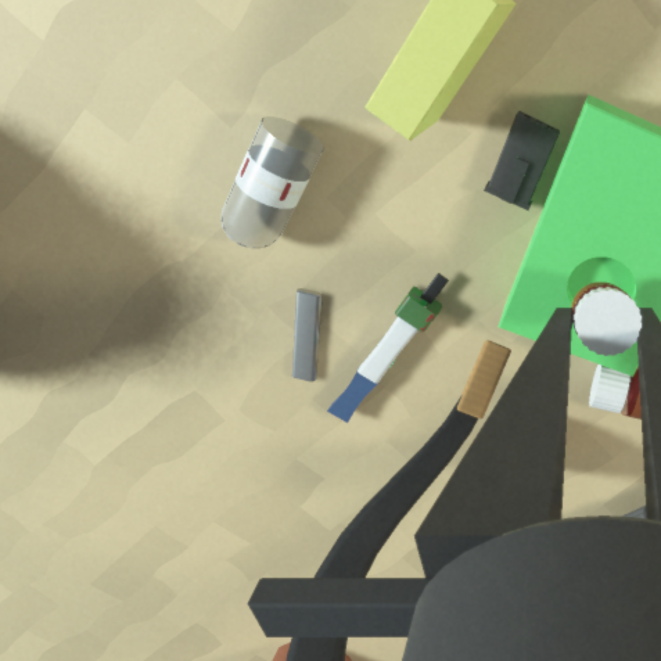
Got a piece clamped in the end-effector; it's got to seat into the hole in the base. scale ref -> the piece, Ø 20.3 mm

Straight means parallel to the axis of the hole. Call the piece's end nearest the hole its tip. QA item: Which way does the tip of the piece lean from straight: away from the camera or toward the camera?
The tip leans 20° away from the camera.
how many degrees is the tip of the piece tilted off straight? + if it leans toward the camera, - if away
-20°
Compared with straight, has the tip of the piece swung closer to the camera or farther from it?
farther
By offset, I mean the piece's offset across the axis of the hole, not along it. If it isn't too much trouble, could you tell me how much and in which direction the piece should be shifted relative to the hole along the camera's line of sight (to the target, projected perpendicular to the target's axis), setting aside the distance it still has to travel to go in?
2.6 mm toward the camera
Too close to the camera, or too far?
Too far.
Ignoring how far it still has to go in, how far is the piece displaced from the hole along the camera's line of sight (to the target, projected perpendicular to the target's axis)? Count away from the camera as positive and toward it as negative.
+2.6 mm
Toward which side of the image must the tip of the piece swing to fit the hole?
Right
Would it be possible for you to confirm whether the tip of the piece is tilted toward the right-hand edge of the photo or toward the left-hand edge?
It is tilted toward the left-hand edge.
